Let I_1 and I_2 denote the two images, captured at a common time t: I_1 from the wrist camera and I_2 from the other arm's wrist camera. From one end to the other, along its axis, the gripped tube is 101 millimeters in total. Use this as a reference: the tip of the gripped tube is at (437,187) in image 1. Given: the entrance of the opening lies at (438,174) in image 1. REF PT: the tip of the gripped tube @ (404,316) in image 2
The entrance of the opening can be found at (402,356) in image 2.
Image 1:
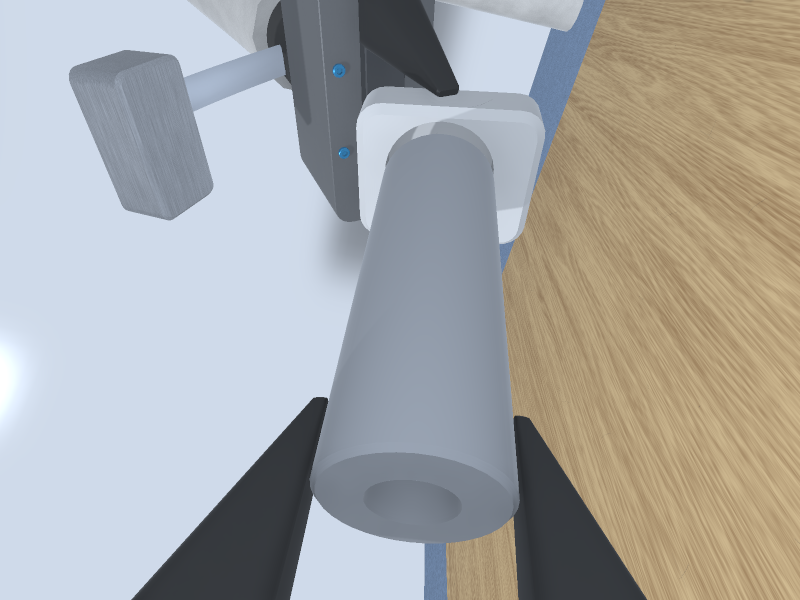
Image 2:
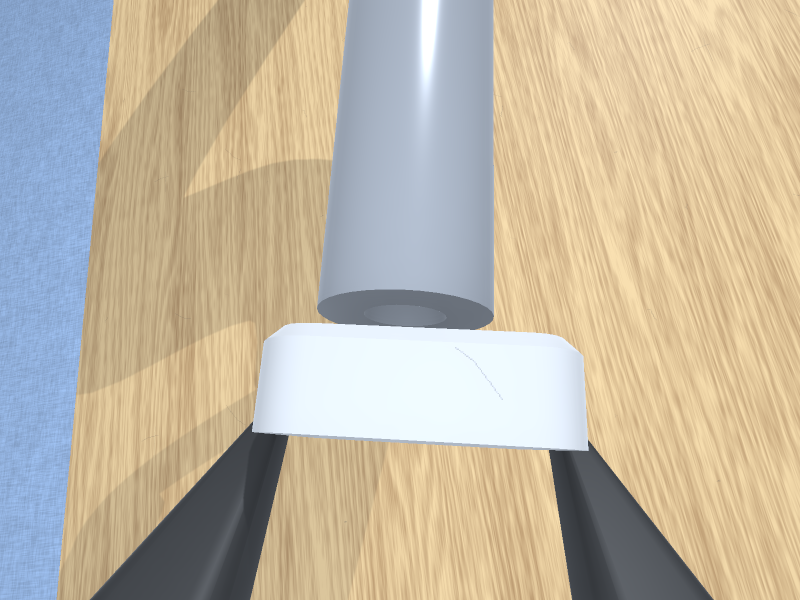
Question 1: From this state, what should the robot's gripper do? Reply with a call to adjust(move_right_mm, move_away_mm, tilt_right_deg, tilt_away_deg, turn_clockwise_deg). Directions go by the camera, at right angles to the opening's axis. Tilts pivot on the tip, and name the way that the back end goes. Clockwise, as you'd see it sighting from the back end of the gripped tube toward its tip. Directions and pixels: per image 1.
adjust(0.0, 0.0, 0, 0, 0)
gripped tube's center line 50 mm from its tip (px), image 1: (428,295)
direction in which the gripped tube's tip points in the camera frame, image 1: [0.10, -0.68, 0.72]
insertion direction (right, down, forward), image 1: [0.10, -0.68, 0.72]
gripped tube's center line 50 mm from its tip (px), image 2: (415,104)
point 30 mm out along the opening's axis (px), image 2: (410,215)
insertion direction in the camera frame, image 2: [-0.05, 0.96, -0.28]
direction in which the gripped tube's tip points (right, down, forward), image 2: [-0.05, 0.96, -0.28]
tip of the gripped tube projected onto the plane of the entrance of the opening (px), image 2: (402,356)
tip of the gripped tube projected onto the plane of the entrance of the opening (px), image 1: (438,174)
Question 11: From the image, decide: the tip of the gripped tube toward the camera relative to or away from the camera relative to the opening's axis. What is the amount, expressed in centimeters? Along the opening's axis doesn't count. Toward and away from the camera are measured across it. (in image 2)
0.00 cm
